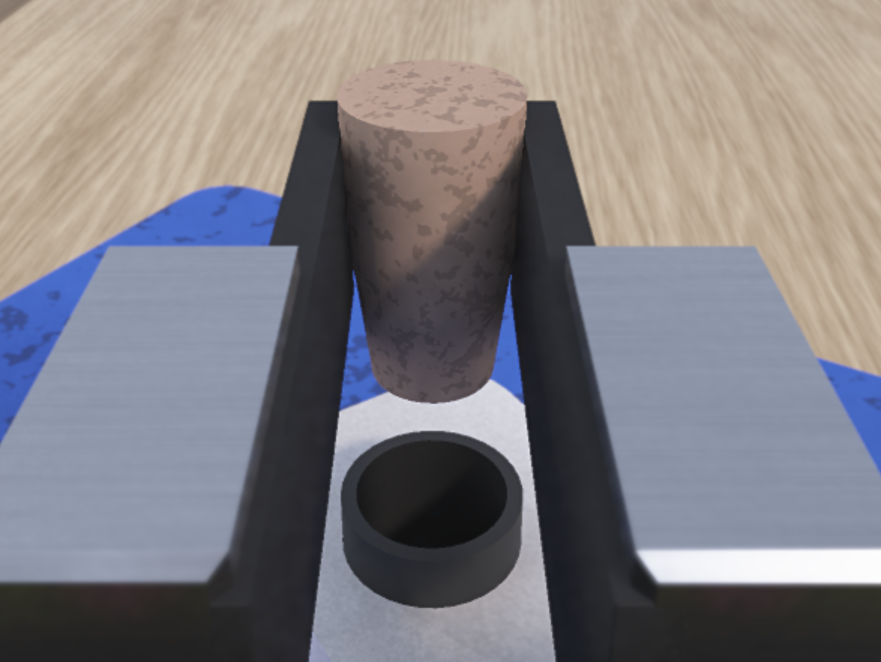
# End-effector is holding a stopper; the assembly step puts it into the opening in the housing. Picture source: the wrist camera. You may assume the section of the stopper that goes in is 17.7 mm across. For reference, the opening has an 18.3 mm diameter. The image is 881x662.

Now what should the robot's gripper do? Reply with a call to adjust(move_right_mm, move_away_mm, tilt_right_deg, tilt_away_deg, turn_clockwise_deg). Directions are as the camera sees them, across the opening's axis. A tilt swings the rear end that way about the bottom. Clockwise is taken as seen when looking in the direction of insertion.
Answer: adjust(-0.1, -0.1, 0, 0, 0)

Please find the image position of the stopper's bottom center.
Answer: (432, 364)

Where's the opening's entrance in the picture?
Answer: (431, 490)

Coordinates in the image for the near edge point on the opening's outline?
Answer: (431, 548)

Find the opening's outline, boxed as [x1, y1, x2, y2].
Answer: [356, 440, 507, 548]

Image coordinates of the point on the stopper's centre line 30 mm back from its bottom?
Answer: (432, 120)

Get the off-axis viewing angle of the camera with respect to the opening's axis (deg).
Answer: 47 degrees

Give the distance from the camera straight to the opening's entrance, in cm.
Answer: 13.2 cm

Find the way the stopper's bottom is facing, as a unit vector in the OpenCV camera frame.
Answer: [0.00, 0.89, 0.45]

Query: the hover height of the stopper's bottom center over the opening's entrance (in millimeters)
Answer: 19 mm

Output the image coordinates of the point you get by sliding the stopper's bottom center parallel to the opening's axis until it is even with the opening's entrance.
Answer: (432, 490)

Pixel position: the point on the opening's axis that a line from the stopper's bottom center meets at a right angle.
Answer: (431, 365)
